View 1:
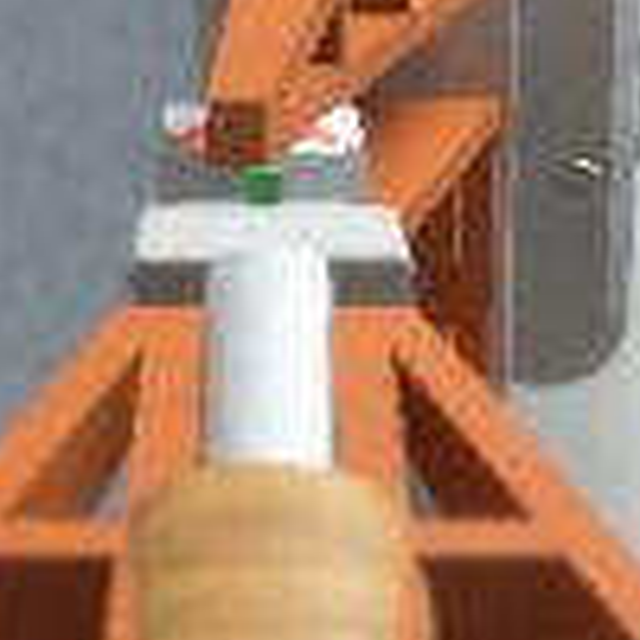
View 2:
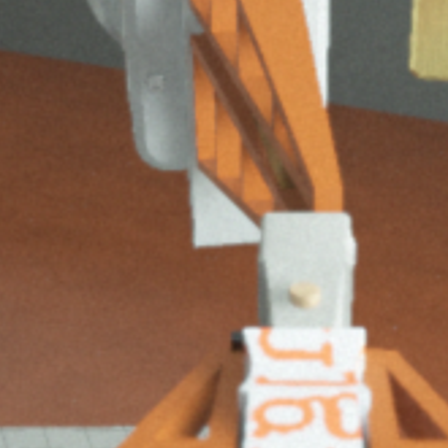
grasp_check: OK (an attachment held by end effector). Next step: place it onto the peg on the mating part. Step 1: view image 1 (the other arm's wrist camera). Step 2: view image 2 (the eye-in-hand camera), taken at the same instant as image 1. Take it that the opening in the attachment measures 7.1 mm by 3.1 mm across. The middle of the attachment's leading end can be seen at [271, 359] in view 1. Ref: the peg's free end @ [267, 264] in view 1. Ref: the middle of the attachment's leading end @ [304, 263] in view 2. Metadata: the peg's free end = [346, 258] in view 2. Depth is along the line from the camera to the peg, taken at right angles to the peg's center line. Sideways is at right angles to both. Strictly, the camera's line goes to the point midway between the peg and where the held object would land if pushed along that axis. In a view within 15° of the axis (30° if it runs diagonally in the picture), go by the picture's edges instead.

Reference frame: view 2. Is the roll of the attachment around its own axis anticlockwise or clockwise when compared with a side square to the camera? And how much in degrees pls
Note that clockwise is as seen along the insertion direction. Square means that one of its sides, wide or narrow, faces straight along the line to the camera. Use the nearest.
0°
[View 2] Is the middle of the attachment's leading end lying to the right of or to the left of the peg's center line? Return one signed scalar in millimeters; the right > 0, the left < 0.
-5.9
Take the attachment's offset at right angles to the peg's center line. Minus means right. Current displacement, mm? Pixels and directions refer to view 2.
5.9 mm
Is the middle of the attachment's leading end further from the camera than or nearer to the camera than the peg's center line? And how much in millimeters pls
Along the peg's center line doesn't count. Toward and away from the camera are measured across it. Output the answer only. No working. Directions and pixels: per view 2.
nearer, 2.5 mm
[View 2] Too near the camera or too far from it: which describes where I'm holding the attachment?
Too near the camera.
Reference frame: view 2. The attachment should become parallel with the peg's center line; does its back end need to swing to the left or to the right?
right
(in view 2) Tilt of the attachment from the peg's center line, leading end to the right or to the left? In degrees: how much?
right, 10°
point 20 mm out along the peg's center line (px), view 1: [267, 143]
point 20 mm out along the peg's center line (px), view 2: [377, 326]
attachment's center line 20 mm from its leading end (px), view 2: [304, 337]
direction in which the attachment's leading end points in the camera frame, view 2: [0.01, -0.55, 0.83]
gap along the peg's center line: 1.2 mm
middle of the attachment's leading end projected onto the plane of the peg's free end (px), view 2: [303, 259]
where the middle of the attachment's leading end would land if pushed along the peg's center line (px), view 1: [271, 368]
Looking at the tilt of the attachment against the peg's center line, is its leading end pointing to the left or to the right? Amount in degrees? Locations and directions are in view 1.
right, 1°
